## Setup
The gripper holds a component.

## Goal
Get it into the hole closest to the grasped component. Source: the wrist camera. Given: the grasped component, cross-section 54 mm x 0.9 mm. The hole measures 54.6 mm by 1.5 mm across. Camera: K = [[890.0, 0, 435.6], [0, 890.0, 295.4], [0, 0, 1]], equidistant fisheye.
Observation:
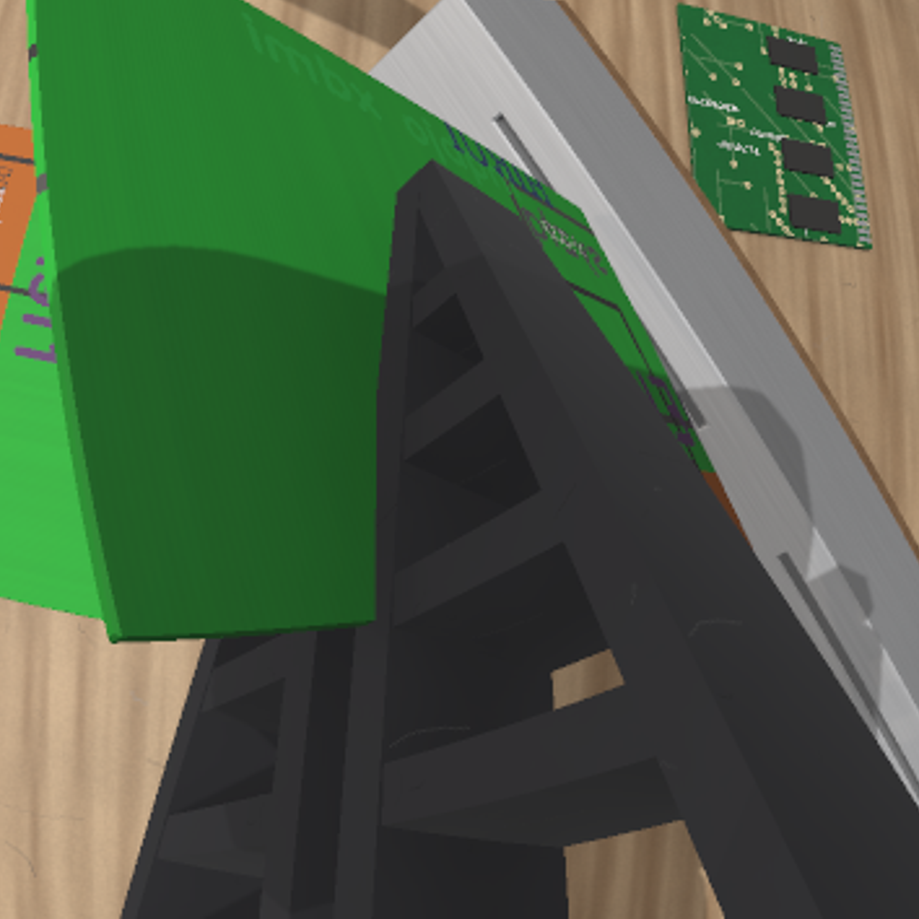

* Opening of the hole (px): [600, 270]
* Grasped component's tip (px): [663, 373]
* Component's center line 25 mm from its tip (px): [575, 339]
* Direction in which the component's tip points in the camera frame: [0.59, 0.22, 0.78]
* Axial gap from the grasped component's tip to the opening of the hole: 14.0 mm
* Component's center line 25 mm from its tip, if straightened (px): [591, 448]
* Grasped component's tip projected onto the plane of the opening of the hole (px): [693, 342]

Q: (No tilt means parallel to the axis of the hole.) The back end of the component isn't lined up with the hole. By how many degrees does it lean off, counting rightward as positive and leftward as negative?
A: -8°

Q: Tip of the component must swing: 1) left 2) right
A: 1

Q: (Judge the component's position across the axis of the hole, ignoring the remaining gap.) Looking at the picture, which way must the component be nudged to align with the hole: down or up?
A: Up

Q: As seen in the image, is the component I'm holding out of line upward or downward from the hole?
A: downward

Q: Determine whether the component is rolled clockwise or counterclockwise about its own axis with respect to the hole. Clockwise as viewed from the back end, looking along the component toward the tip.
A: Counterclockwise

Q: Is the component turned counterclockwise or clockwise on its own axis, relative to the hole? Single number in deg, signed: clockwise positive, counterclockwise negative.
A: -3

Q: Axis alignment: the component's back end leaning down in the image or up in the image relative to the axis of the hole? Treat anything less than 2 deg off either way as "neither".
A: Up
